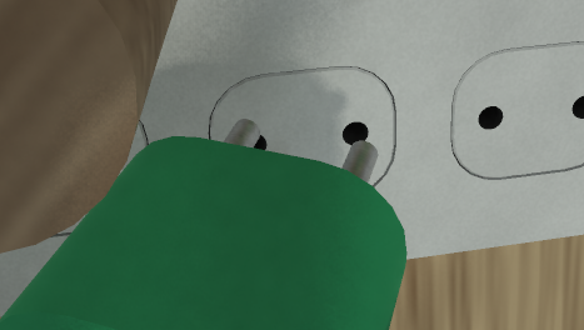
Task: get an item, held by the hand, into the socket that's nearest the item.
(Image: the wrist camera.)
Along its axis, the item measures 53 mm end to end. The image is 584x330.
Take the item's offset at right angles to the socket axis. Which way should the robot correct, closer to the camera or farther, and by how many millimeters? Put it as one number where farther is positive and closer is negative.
+11 mm

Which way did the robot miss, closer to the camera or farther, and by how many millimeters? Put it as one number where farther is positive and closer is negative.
-11 mm

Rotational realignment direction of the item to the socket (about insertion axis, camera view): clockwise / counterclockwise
counterclockwise

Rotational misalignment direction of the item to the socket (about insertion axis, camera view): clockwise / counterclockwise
clockwise

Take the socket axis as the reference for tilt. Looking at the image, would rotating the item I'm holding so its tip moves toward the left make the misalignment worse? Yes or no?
No
